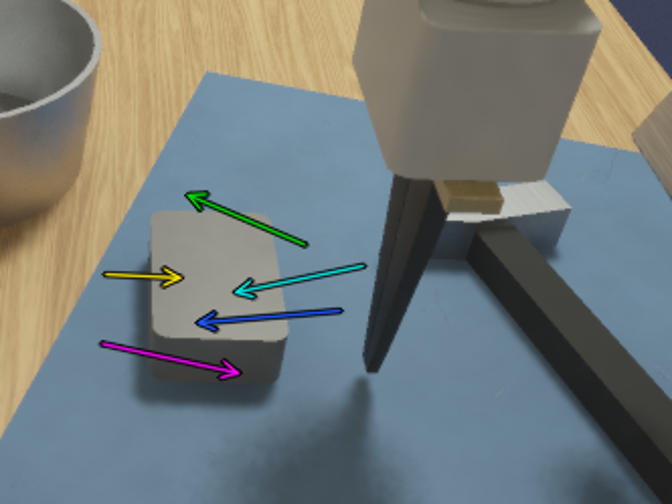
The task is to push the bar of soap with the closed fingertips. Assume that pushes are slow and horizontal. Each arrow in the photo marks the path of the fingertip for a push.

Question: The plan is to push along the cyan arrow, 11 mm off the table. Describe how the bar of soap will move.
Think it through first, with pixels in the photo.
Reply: The push goes from (363, 265) to (236, 292).
In the photo, it goes mostly left.
The center of mass is at (212, 292).
The push's line passes through the center of mass.
Pushing left, through the center of mass, slides it with almost no turn.
Answer: It slides along with almost no turn.
